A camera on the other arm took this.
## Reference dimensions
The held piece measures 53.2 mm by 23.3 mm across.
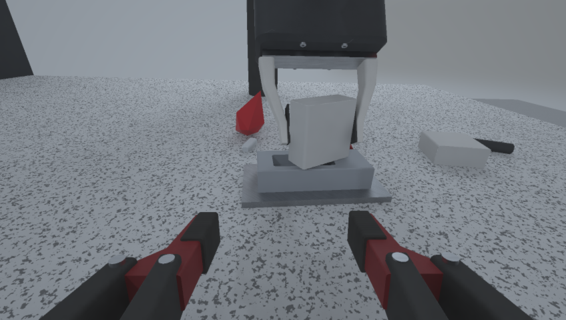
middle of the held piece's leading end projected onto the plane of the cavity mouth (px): [318, 159]

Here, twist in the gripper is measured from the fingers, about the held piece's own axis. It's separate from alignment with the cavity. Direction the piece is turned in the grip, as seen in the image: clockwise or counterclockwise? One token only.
counterclockwise
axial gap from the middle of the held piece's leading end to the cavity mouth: 2 mm
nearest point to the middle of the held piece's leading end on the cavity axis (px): [303, 158]
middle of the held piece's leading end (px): [319, 157]

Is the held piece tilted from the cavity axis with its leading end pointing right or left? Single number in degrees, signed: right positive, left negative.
0

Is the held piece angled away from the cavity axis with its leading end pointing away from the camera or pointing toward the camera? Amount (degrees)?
0°

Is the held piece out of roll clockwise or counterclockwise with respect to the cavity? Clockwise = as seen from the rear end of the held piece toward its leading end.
counterclockwise

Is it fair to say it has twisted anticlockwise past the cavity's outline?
Yes
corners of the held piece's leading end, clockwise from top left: [287, 159], [331, 147], [349, 156], [303, 170]
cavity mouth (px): [302, 159]

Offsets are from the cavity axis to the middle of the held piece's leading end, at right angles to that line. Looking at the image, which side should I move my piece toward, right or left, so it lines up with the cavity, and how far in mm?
Left, 14 mm

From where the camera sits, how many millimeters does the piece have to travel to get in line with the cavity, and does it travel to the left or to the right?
14 mm, to the left
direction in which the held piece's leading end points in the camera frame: [-0.03, 0.90, 0.43]
